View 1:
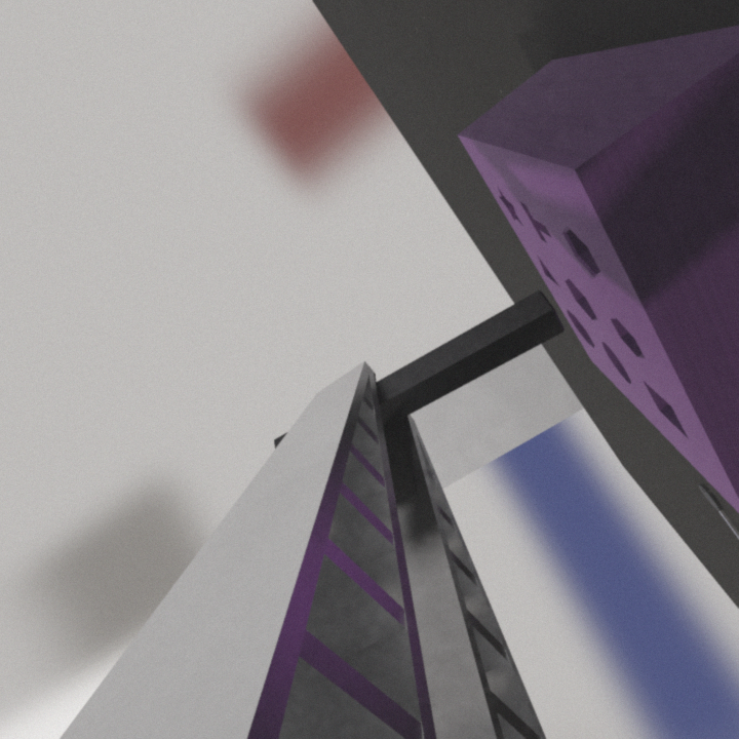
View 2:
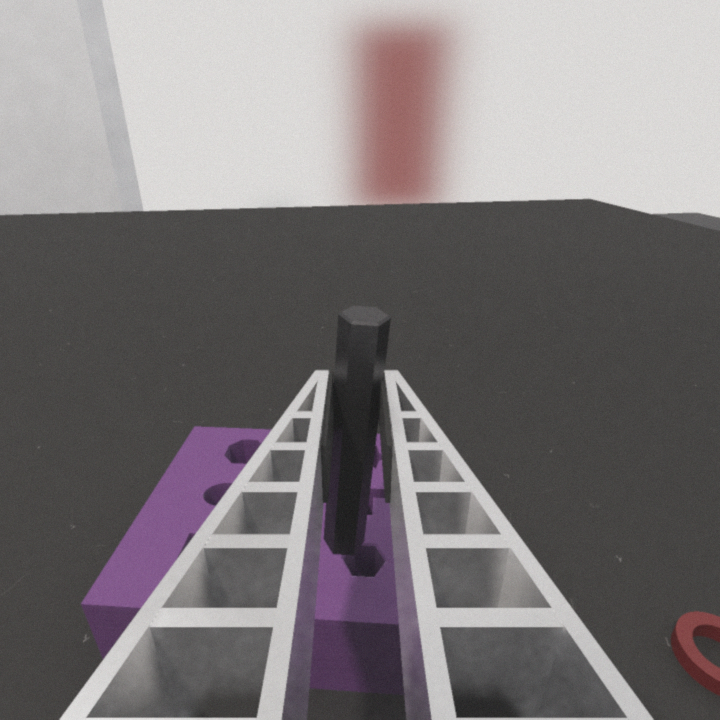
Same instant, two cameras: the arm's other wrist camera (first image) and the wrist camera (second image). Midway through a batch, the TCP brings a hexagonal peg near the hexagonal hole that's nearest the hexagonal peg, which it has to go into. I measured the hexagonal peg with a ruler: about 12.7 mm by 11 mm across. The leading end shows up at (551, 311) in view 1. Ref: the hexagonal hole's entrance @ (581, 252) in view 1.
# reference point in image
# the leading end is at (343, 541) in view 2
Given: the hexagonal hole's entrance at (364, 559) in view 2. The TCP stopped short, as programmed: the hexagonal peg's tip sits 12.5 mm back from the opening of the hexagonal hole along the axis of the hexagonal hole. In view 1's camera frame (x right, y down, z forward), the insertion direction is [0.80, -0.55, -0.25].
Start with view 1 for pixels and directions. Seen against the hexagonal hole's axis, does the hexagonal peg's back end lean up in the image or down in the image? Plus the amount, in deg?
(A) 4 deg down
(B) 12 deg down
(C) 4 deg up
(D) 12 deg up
C
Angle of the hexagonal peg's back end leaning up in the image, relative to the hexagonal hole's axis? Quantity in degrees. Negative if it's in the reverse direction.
4
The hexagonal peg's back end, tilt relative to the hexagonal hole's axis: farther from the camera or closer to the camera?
Closer
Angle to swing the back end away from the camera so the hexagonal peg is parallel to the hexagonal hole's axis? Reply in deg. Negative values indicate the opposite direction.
2
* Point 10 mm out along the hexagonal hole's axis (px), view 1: (542, 278)
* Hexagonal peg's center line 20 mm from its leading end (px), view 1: (474, 353)
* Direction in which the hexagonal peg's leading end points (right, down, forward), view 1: [0.84, -0.49, -0.22]
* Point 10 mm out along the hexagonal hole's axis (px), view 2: (364, 537)
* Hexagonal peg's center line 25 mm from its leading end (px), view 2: (349, 479)
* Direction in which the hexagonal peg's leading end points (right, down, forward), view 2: [-0.08, 0.89, 0.44]
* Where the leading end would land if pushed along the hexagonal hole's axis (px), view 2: (344, 569)
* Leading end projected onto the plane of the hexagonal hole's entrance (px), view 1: (601, 279)
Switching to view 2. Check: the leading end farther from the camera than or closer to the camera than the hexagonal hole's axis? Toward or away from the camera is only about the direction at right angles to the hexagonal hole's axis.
Closer
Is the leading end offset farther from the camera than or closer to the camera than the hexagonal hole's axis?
Closer
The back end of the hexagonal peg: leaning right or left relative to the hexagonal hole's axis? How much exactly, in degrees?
5 deg right
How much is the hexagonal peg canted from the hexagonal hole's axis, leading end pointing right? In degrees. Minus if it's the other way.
-5
